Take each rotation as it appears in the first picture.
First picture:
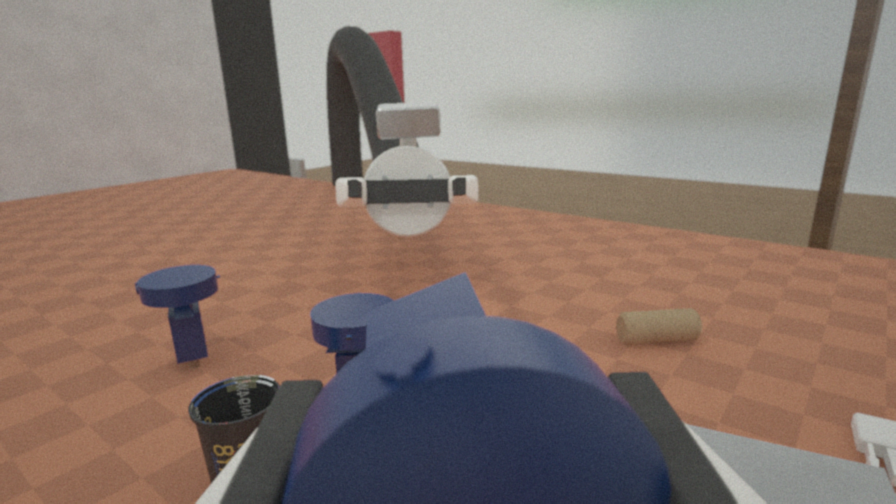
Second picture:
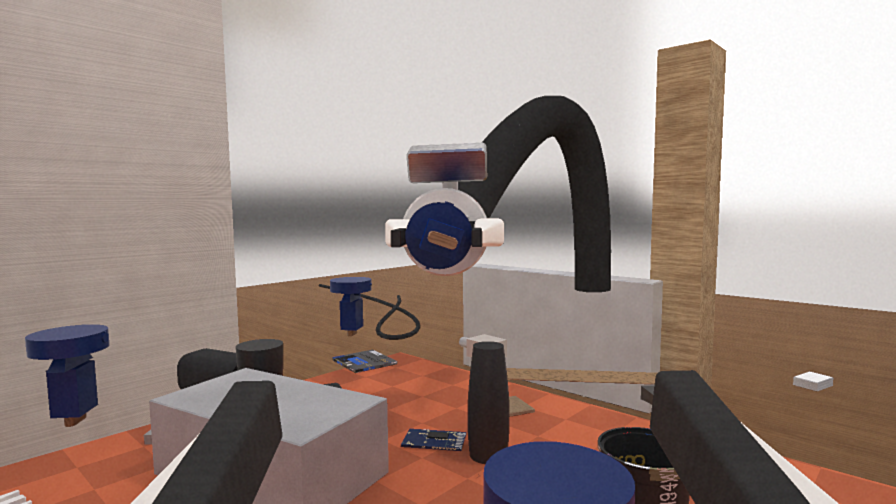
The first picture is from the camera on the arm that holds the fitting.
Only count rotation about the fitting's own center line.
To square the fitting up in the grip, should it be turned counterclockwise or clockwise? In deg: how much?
Clockwise, 19°

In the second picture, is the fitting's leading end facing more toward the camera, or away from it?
Toward
